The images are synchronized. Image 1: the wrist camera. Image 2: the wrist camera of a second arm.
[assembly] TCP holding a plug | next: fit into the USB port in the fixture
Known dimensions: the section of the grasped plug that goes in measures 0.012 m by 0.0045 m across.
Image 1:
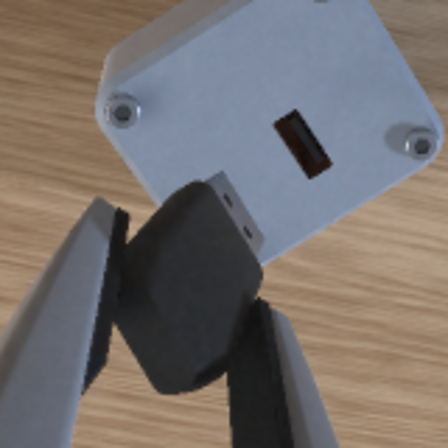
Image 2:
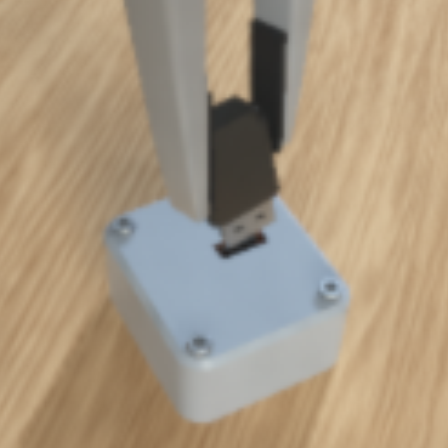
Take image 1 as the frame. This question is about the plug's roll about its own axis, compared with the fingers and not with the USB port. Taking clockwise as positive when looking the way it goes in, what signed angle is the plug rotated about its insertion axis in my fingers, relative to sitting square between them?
21°
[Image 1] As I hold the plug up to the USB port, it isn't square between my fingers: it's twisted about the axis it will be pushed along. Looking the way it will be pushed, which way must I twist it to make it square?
Counterclockwise
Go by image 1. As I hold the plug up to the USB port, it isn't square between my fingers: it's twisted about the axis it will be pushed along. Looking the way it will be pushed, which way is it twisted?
Clockwise
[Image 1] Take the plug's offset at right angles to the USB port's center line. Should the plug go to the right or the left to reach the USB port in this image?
The right
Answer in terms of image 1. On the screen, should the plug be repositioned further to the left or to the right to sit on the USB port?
It should be repositioned further to the right.
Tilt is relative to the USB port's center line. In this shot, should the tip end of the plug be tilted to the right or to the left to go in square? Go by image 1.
It should be tilted to the left.
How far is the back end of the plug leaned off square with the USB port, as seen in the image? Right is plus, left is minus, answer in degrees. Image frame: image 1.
-12°
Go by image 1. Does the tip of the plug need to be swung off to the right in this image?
No.
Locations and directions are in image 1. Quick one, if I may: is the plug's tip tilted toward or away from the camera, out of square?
Away
